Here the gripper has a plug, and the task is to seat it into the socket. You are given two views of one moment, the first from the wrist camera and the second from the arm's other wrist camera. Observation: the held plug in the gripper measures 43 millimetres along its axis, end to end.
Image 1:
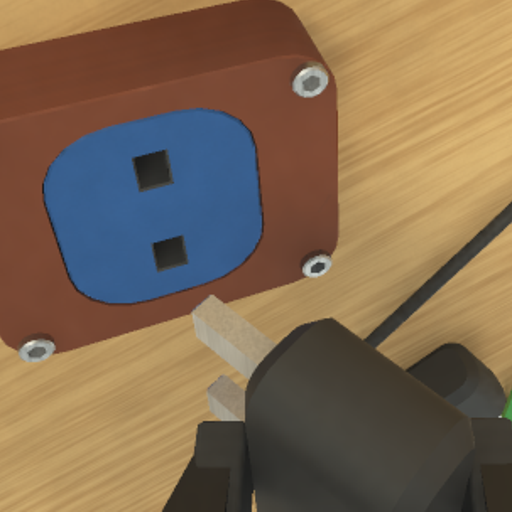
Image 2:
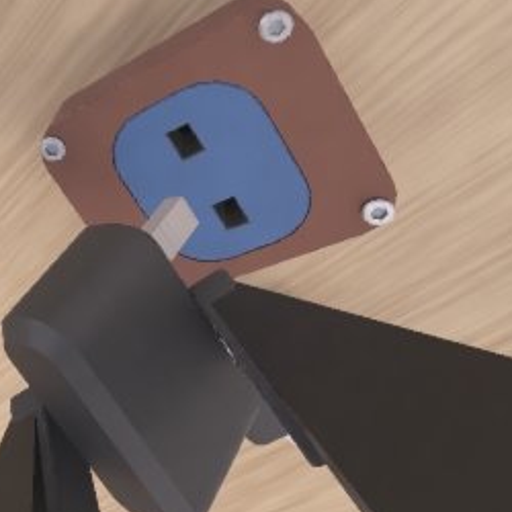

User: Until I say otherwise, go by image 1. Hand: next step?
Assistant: Swing the plug's back end 29° left and 4° towards the camera, pivoting on its tip. Shift the plug 1 mm left. Then slide it straight in.
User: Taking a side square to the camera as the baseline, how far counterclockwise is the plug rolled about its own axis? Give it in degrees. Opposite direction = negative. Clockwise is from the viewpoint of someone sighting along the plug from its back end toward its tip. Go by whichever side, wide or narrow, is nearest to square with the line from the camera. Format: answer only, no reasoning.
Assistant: -20
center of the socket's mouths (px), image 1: (162, 214)
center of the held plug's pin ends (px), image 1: (208, 354)
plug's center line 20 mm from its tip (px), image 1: (305, 434)
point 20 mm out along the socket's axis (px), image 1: (187, 299)
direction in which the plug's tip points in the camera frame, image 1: [-0.77, -0.44, 0.46]
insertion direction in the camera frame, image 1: [-0.36, -0.61, 0.71]
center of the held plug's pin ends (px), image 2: (212, 254)
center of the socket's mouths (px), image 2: (208, 178)
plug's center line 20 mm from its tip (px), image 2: (161, 329)
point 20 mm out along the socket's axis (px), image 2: (212, 222)
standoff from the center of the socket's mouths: 31 mm
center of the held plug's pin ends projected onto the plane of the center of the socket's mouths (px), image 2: (205, 179)
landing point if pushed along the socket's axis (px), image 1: (165, 213)
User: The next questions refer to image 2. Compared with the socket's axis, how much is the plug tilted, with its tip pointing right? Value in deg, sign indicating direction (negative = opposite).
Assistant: 27
